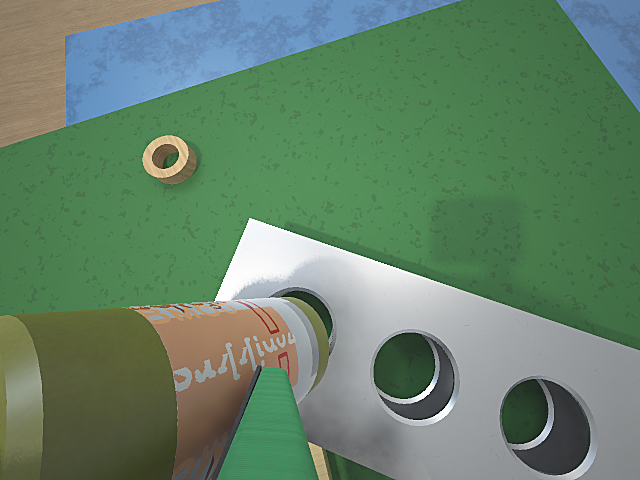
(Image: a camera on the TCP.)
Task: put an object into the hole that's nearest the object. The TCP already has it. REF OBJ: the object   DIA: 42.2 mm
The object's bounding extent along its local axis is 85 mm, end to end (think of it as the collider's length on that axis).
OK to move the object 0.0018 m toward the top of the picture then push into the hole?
No. Swing the object's tail end 22° right, pivoting on its leading end. Then make that move, and guide it straight in.
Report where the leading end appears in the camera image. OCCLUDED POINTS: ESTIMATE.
(288, 343)
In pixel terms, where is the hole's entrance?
(294, 329)
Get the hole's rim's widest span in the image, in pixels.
81
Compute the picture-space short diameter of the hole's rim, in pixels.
76
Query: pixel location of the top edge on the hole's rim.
(295, 290)
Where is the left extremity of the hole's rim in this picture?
(257, 329)
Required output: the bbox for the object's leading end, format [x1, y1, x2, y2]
[255, 301, 326, 390]
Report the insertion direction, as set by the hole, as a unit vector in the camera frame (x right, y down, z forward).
[0.04, 0.20, 0.98]
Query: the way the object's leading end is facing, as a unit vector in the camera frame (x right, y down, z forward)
[0.40, 0.19, 0.89]
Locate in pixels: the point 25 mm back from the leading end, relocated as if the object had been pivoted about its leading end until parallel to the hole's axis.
(276, 361)
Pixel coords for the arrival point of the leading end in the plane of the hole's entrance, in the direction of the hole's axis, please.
(295, 333)
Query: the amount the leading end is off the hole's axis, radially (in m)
0.0019
